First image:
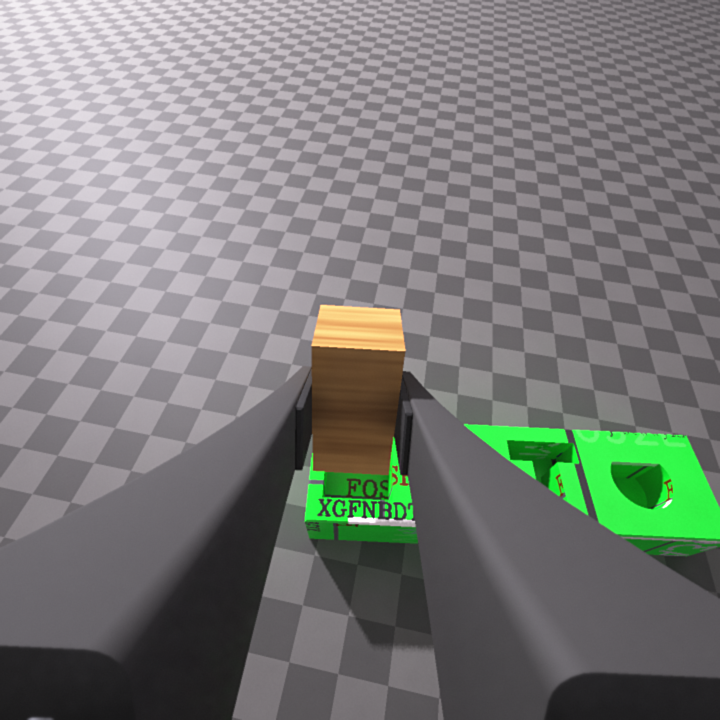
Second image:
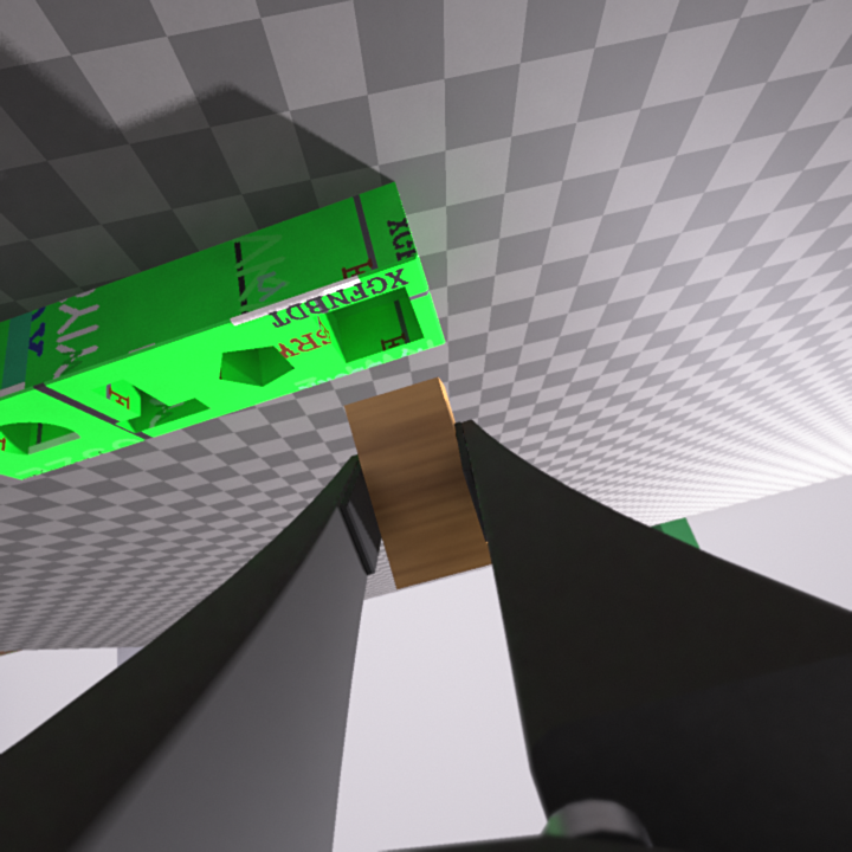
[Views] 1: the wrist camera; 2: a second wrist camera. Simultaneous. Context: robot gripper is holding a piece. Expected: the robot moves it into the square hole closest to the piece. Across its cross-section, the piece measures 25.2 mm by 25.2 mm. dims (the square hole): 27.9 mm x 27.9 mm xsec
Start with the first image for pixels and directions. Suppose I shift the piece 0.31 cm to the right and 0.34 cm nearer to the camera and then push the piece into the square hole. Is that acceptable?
No. That move goes the wrong way. Tilt the piece's back end 21° nearer to the camera, pivoting on its tip. Move the piece 0.31 cm to the right and 0.34 cm further from the camera. Then guide it straight in.
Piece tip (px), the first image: x=351, y=445
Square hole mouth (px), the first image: x=358, y=465
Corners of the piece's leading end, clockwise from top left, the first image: x=320, y=420, x=386, y=423, x=388, y=475, x=312, y=471
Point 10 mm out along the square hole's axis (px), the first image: x=359, y=455
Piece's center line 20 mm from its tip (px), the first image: x=354, y=402
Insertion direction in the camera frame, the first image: [-0.04, 0.58, 0.81]
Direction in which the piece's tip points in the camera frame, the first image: [-0.06, 0.84, 0.54]
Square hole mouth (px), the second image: x=372, y=328
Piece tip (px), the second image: x=398, y=394
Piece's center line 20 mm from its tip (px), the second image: x=418, y=463
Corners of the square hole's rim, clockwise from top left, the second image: x=312, y=317, x=405, y=286, x=424, y=338, x=345, y=363
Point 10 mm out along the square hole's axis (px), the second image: x=379, y=355
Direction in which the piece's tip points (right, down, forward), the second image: [-0.28, -0.96, 0.04]
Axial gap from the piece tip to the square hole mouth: 2.64 cm
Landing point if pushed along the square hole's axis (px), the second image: x=379, y=319
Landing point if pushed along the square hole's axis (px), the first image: x=350, y=472
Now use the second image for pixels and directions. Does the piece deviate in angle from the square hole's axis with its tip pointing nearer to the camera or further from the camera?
Nearer
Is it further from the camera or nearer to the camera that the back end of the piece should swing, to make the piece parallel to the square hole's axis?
Nearer
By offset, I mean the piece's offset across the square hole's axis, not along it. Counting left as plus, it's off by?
-2.6 mm
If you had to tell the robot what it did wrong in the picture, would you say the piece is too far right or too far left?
I'd say it's too far right.
